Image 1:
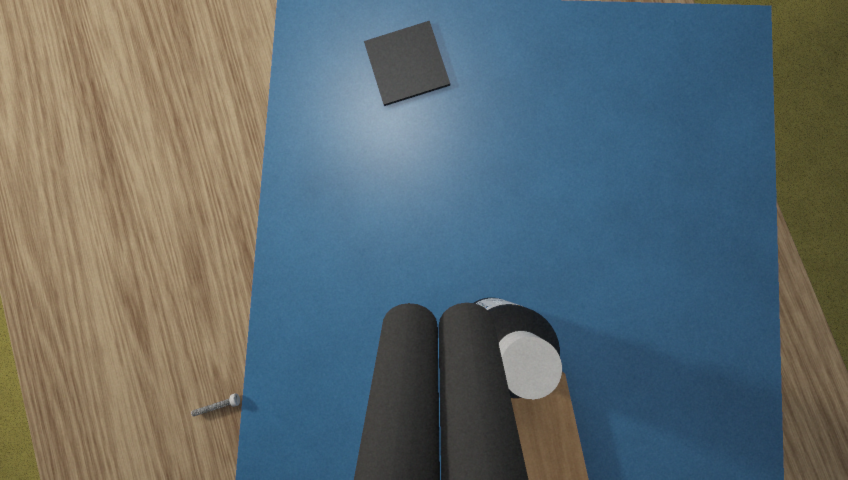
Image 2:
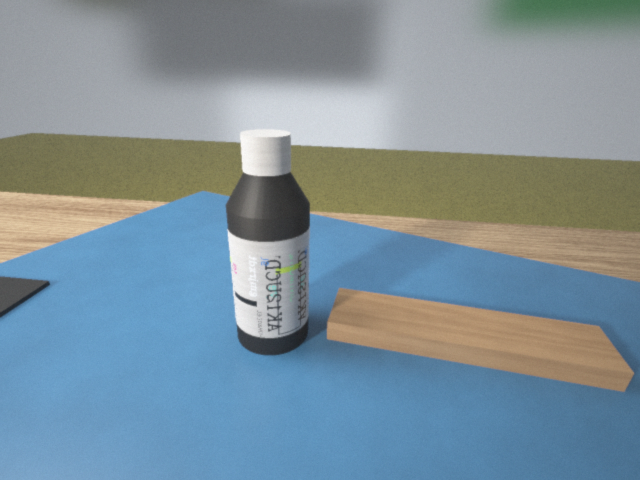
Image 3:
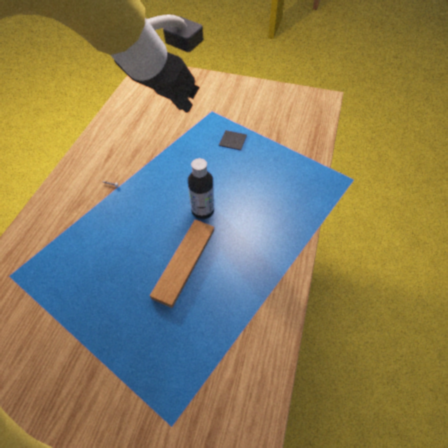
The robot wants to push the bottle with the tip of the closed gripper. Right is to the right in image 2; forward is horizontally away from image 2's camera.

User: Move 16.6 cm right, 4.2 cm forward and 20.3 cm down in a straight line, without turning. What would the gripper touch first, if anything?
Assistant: Nothing
